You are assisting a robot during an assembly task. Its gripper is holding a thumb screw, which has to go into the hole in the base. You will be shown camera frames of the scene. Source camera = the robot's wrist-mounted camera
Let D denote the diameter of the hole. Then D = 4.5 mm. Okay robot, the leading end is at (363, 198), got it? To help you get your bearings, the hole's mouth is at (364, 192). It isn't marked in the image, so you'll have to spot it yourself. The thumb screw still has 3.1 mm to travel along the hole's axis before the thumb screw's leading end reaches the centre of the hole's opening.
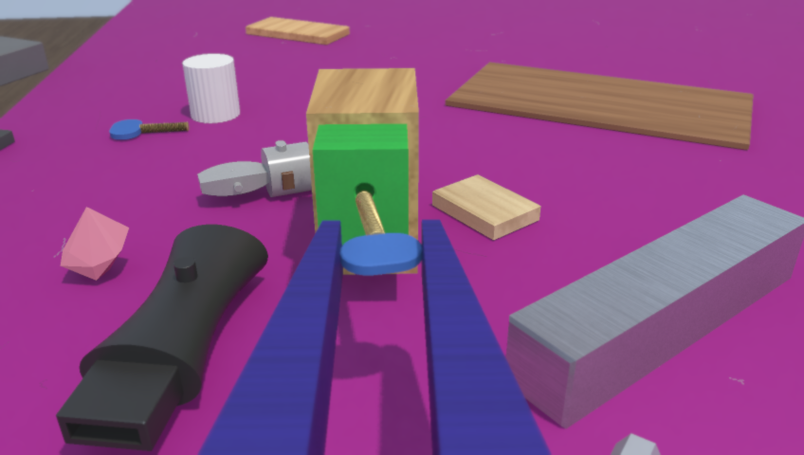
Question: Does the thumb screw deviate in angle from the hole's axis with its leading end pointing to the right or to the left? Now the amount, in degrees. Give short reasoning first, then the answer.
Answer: Leading end at (363, 198)
30 mm back along its center line: (386, 267)
If it were straight, that would be at (358, 269)
The difference has a component of 27.7 px to the right
At about 5.11 px/mm, that's 27.7 / 5.11 = 5.4 mm
Its rear end leans asin(5.4 / 30) = 10° that way, so its leading end points to the left
Answer: 10° left

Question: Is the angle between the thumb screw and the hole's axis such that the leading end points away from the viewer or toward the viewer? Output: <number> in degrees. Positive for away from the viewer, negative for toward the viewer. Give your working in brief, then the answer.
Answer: Leading end at (363, 198)
30 mm back along its center line: (386, 267)
If it were straight, that would be at (358, 269)
The difference has a component of 2.5 px toward the viewer
At about 4.29 px/mm, that's 2.5 / 4.29 = 0.6 mm
Its rear end leans asin(0.6 / 30) = 1° that way, so its leading end points away from the viewer
Answer: +1

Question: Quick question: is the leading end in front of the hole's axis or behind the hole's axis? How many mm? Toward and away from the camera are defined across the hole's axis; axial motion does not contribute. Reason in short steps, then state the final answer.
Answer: Leading end at (363, 198), hole at (364, 192)
Gap along the axis ≈ 3.1 mm
Pushed straight in, it lands at (364, 192)
Its miss has a component of 0.2 px away from the viewer
Scale that way ≈ 3.77 px/mm
Offset = 0.2 / 3.77 = 0.1 mm
Answer: 0.1 mm behind

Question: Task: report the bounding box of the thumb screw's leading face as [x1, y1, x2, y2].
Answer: [355, 191, 372, 206]

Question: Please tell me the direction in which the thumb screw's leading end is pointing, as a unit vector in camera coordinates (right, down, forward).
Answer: [-0.19, -0.48, 0.86]

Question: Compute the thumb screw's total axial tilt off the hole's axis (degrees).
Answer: 10
